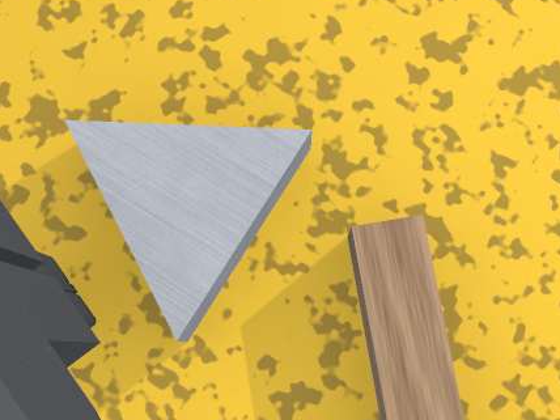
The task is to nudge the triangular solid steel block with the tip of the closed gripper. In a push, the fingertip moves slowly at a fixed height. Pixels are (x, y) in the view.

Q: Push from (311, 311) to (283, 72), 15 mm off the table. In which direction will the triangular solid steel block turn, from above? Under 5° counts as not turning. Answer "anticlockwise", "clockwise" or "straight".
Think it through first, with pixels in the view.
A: In the view, it goes mostly up.
The center of mass is at (189, 201).
The push's line passes right of the center of mass.
Pushing up, right of the center of mass, turns it counterclockwise.
Answer: anticlockwise
